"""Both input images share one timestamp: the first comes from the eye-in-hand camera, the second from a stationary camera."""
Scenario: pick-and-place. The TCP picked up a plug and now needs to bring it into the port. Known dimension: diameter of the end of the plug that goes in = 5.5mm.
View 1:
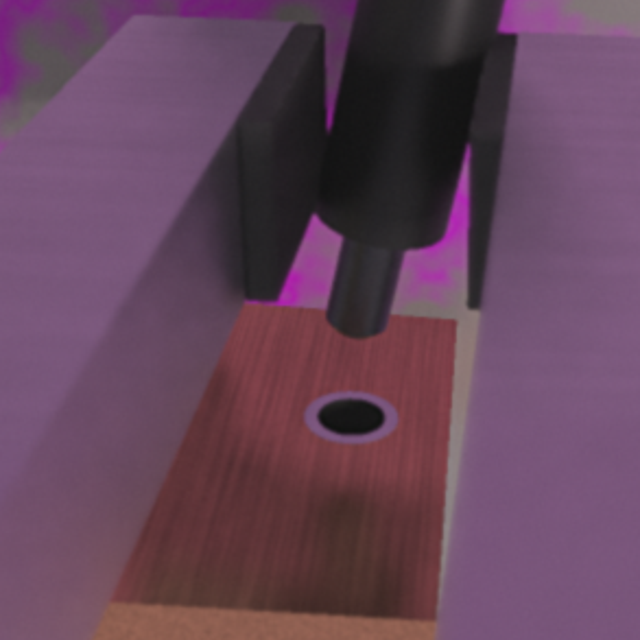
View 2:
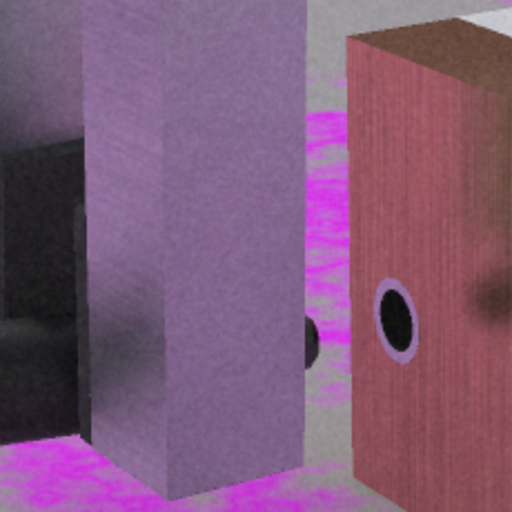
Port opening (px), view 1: (351, 417)
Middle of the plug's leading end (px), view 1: (354, 327)
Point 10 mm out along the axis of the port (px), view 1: (358, 319)
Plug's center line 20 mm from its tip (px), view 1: (403, 120)
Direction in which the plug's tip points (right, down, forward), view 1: [-0.26, 0.89, 0.37]
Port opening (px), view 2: (396, 320)
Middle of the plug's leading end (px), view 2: (312, 338)
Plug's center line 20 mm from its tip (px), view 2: (108, 368)
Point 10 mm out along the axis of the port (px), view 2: (303, 339)
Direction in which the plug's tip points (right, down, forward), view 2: [0.97, -0.14, 0.21]
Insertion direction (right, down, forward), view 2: [0.92, -0.19, 0.34]
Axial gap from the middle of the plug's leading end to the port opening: 9.2 mm
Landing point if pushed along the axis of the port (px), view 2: (398, 321)
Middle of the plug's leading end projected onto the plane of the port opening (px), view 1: (348, 417)
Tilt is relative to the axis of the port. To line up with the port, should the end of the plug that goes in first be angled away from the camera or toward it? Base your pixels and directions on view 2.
away
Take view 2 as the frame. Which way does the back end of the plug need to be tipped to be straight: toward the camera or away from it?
The back end needs to be tipped toward the camera.
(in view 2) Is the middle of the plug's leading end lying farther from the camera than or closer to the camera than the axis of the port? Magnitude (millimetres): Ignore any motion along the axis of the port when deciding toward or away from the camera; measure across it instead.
0.2 mm closer
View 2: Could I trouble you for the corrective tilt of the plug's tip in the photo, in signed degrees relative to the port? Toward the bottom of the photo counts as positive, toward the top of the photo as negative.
-3.3°
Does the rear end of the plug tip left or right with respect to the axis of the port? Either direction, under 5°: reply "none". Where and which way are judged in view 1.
Right
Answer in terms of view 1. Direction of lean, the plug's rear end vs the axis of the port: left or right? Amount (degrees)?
8.1° right
